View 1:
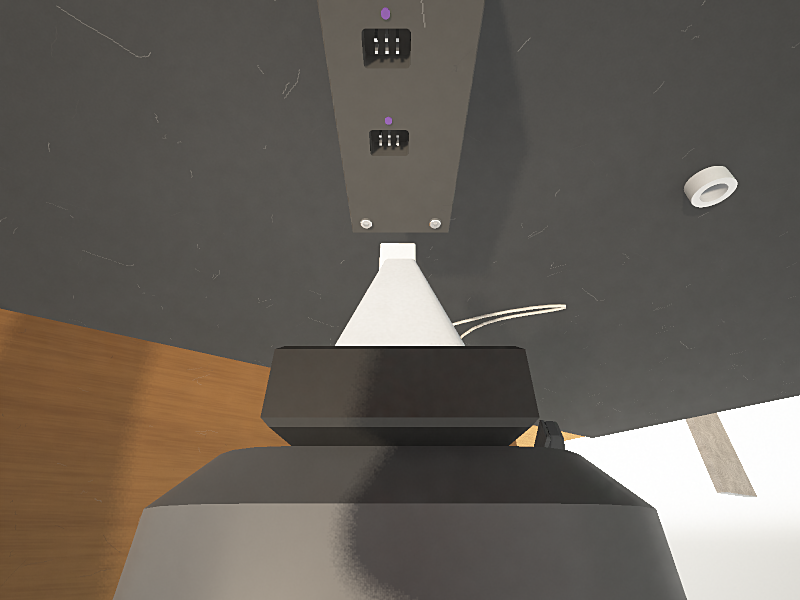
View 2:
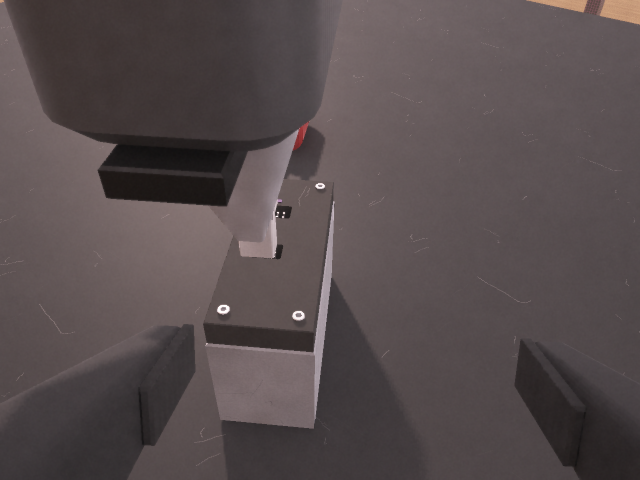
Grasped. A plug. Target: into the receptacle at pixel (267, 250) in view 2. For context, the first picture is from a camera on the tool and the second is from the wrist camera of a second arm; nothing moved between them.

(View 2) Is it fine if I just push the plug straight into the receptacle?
No. Move the plug 2.7 mm to the right and 22.5 mm further from the camera. Then guide it straight in.
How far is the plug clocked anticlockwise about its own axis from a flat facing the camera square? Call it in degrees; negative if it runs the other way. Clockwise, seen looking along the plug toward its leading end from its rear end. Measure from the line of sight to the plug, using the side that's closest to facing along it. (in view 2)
-14
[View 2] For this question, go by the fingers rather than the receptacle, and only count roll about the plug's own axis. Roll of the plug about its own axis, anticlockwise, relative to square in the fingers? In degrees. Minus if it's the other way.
0
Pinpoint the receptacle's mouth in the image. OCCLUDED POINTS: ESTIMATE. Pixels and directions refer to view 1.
(389, 143)
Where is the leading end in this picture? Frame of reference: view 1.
(397, 250)
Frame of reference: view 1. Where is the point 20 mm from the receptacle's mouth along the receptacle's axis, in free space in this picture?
(387, 189)
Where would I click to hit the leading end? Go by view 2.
(259, 249)
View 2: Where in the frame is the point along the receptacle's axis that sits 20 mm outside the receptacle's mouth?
(264, 207)
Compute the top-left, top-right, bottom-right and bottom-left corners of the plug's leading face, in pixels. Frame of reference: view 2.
(244, 240), (277, 242), (273, 259), (239, 256)
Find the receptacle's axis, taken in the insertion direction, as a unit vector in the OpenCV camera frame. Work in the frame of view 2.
[-0.01, 0.76, 0.65]
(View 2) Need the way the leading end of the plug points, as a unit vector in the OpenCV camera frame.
[0.00, 0.75, 0.66]
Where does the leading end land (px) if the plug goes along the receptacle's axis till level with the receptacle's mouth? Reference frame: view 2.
(262, 295)
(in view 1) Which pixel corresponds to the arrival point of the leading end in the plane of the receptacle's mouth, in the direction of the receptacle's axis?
(398, 204)
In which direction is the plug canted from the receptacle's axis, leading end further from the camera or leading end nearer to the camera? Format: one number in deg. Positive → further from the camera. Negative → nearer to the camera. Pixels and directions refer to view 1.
-1
